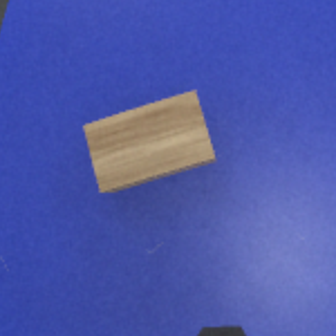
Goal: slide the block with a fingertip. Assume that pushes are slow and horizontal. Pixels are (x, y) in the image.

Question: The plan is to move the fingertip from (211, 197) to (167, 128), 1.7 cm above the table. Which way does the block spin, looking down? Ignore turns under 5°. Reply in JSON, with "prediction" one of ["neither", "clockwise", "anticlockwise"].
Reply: {"prediction": "anticlockwise"}
